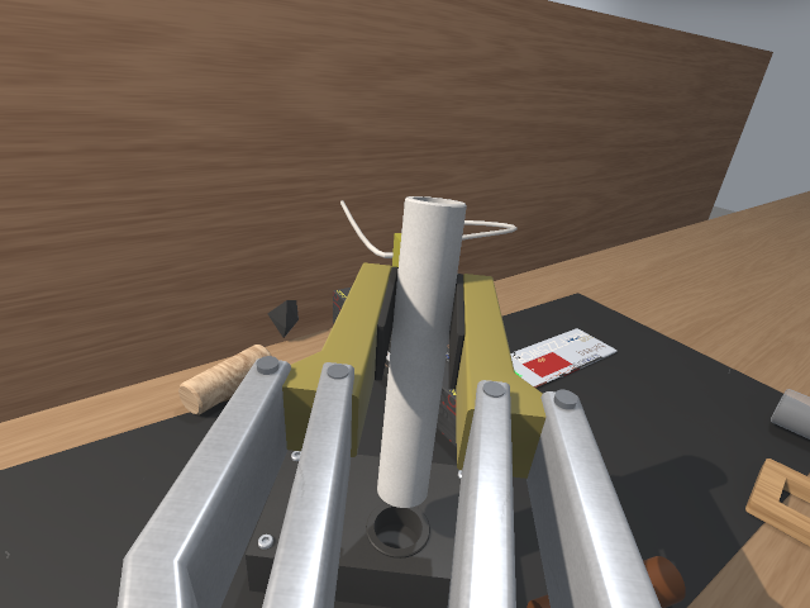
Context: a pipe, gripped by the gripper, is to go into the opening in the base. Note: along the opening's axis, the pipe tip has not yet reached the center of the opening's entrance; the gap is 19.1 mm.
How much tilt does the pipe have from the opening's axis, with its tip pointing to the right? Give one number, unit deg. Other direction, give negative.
0
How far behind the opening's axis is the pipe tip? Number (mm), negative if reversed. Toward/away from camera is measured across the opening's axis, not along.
1
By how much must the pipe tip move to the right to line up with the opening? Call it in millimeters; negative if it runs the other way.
0
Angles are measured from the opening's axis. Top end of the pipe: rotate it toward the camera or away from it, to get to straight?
Toward
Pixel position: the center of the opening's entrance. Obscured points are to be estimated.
(398, 526)
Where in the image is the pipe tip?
(402, 489)
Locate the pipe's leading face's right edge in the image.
(427, 493)
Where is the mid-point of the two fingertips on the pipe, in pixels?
(424, 295)
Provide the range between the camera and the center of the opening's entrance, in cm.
20.3 cm
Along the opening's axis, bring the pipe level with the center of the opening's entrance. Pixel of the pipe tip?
(398, 524)
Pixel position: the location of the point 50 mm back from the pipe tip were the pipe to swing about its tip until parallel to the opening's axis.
(414, 379)
